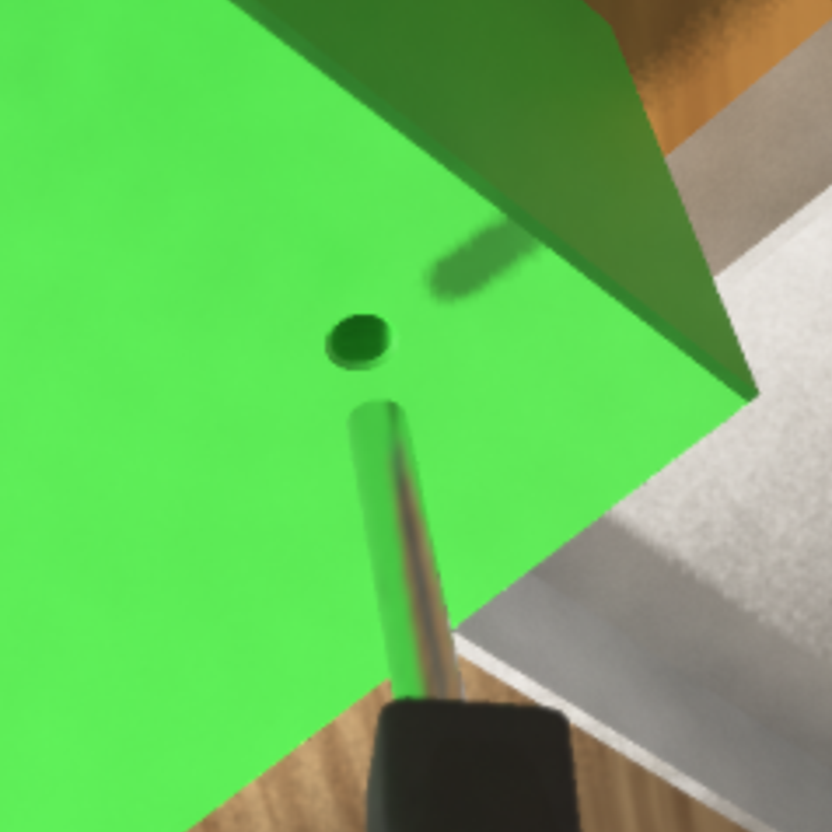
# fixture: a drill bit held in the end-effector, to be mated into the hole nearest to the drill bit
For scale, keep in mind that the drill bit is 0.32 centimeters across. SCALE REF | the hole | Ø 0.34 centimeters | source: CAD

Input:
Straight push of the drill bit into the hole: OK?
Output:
Yes. It's lined up and straight, so guide it straight in.

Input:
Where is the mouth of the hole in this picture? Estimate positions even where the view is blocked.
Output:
[361, 342]

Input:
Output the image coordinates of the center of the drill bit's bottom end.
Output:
[376, 418]

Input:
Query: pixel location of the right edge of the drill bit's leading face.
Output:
[406, 412]

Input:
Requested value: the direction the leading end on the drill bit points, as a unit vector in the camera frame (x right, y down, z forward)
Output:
[-0.13, -0.62, 0.77]

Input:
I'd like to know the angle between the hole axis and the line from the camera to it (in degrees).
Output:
41

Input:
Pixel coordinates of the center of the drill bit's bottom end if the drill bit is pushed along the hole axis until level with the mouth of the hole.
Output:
[361, 342]

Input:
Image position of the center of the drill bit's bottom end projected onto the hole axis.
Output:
[376, 418]

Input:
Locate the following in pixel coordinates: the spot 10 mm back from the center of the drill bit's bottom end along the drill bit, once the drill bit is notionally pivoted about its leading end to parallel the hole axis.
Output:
[402, 558]
